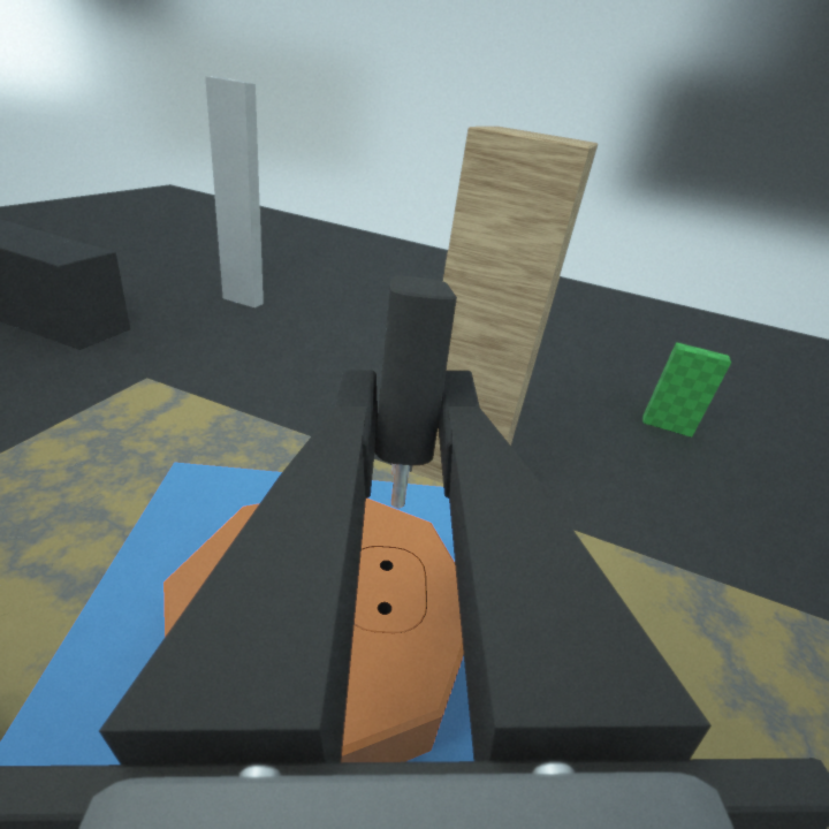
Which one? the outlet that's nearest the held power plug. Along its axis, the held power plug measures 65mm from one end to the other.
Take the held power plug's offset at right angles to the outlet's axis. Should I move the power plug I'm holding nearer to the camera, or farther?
I should move it nearer.
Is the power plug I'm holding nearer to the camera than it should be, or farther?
It's farther than it should be.
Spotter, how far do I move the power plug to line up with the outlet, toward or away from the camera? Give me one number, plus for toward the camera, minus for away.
+2.2 mm
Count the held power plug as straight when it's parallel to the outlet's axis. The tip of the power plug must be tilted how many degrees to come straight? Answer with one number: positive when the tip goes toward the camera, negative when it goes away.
-10.9°
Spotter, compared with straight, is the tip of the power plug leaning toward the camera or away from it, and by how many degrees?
Toward the camera, 10.9°
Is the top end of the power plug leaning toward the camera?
No
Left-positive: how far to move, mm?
-0.9 mm
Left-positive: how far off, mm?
0.9 mm
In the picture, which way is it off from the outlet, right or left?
left
